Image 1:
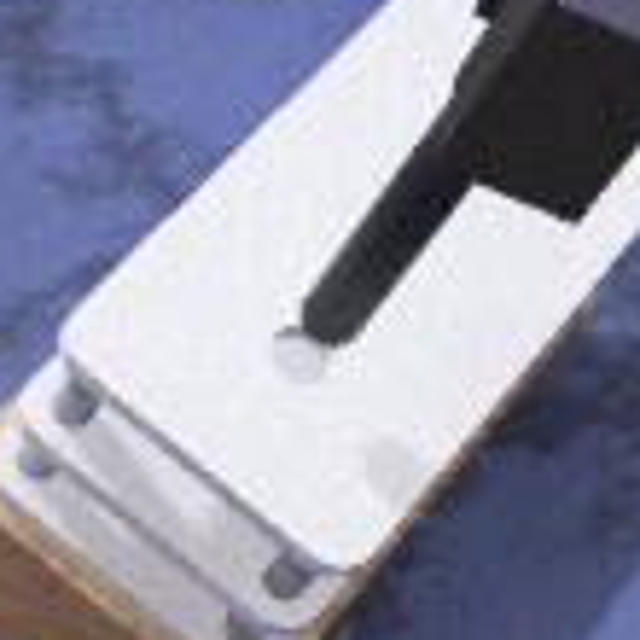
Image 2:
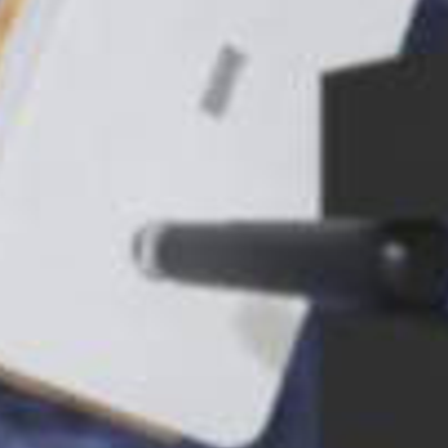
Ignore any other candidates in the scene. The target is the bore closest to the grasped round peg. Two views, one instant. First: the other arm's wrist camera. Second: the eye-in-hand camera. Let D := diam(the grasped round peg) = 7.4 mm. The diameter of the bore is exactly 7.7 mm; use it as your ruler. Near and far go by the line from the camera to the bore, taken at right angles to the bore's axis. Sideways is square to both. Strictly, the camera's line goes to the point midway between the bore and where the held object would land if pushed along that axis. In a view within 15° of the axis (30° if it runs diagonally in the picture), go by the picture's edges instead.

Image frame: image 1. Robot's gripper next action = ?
It's lined up and straight, so slide it straight in.
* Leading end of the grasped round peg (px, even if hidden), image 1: (326, 322)
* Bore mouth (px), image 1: (302, 354)
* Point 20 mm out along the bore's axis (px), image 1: (367, 267)
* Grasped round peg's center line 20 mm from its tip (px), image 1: (394, 232)
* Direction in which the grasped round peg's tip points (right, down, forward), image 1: [-0.49, 0.51, 0.70]
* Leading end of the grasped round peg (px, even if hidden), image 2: (181, 252)
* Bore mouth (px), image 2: (161, 250)
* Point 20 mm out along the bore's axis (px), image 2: (218, 254)
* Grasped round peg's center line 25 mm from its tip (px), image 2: (261, 257)
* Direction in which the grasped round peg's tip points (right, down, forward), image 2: [-0.42, 0.03, 0.91]
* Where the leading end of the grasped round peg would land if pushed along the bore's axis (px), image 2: (161, 251)
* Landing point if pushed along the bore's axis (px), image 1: (302, 355)

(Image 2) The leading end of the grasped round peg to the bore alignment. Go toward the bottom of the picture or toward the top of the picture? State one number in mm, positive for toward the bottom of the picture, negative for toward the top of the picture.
-0.1
